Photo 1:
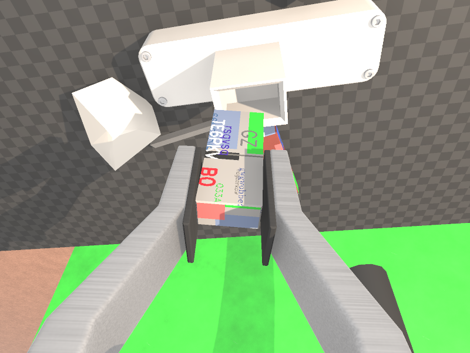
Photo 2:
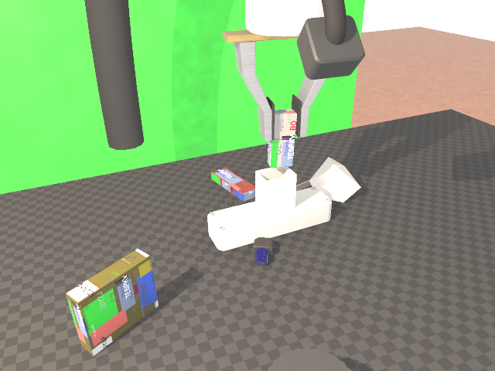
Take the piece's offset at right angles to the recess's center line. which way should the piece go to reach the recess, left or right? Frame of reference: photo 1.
right

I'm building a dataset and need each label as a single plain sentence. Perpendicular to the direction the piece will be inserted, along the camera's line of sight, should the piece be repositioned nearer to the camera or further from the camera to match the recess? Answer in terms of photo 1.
It should be repositioned nearer to the camera.

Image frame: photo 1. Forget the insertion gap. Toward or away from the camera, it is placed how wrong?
Too far away from the camera

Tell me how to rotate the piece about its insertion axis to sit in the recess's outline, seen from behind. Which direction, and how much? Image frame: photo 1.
Counterclockwise, 11 degrees

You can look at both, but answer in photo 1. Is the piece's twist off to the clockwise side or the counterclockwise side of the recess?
clockwise

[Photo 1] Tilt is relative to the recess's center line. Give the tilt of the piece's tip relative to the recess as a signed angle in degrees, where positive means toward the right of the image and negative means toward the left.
+3°

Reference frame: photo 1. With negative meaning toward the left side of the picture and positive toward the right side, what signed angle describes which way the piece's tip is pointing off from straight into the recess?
+3°

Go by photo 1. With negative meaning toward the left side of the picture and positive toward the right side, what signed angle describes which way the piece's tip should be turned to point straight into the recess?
-3°
